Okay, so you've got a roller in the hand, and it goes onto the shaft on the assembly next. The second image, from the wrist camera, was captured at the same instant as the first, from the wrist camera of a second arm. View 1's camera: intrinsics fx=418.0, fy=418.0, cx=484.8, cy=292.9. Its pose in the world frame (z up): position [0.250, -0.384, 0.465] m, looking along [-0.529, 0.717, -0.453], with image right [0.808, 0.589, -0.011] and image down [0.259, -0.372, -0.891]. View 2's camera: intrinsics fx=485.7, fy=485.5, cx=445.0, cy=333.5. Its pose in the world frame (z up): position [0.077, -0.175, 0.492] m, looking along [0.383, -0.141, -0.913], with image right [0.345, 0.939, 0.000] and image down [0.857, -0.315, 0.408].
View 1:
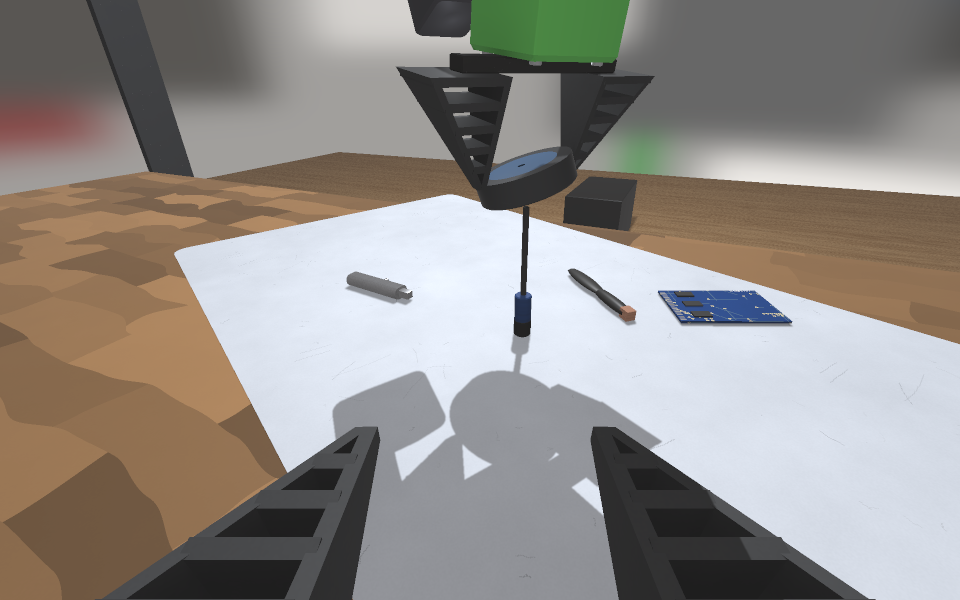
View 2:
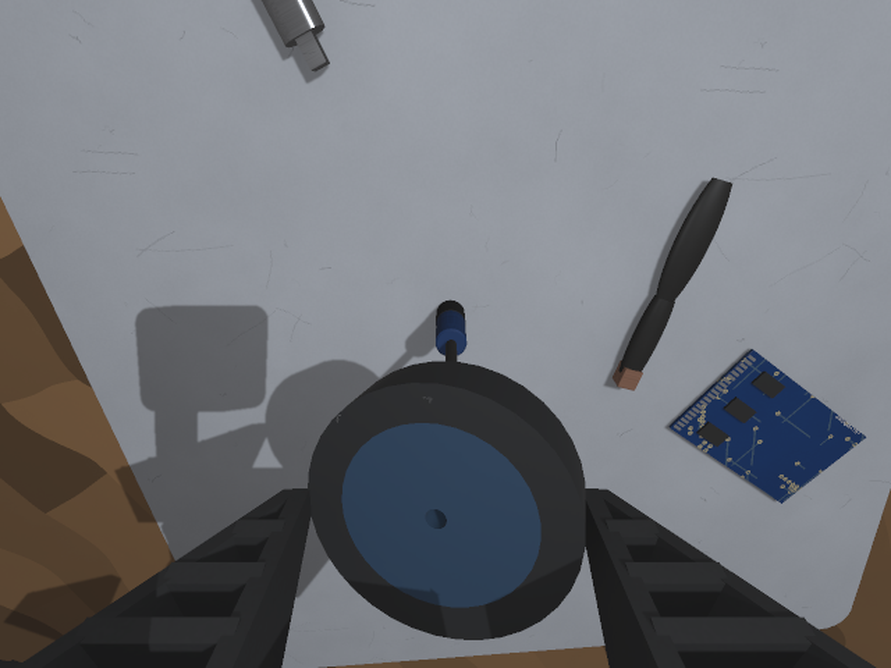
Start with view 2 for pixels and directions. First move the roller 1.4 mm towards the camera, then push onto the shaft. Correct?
Not yet. Tilt the roller's back end 15° right and 10° away from the camera, pivoting on its leading end. Then make that move, and guide it straight on.

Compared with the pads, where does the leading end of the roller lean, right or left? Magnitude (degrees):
Right, 16°
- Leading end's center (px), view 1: [528, 189]
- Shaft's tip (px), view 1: [526, 206]
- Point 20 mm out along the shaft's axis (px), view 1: [527, 167]
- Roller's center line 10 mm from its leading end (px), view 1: [523, 171]
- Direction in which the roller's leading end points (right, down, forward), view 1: [0.32, 0.83, 0.45]
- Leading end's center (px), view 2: [454, 480]
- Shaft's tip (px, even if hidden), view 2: [453, 446]
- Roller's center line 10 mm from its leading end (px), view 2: [440, 509]
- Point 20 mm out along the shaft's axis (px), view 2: [455, 516]
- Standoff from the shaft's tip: 9.0 mm
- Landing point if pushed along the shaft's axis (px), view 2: [453, 452]
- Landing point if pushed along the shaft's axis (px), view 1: [528, 207]

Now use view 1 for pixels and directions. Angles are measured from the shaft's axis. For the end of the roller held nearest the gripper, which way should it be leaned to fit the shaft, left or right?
right
